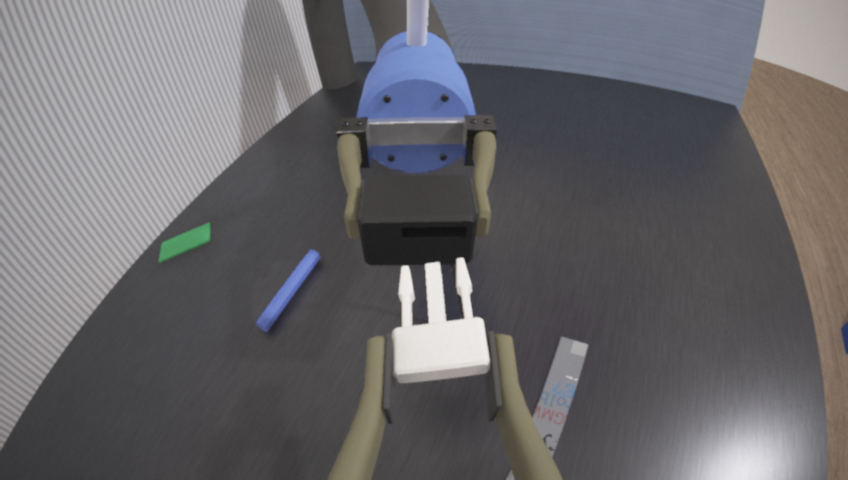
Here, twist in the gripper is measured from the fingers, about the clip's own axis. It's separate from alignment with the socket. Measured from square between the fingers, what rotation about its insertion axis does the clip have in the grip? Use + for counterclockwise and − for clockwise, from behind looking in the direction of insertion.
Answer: 9°
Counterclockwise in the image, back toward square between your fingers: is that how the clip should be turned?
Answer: No
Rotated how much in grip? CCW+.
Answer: +9°
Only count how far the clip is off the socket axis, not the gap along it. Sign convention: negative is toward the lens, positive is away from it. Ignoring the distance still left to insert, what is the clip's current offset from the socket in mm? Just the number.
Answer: -1.5
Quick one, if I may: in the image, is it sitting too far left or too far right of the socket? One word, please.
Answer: left
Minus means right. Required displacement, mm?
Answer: -1.2 mm
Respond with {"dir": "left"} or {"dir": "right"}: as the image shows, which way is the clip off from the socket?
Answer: {"dir": "left"}
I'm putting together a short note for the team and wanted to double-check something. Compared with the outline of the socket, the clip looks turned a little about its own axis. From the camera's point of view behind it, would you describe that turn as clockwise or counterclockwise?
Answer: Counterclockwise
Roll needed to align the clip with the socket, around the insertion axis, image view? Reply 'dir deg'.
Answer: cw 9
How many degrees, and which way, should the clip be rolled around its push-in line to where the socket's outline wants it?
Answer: 9° clockwise.
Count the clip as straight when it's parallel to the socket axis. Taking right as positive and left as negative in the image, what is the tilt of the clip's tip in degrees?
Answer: -2°
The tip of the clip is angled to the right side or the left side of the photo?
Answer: It is angled to the left side.
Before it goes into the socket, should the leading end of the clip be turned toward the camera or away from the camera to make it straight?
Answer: toward
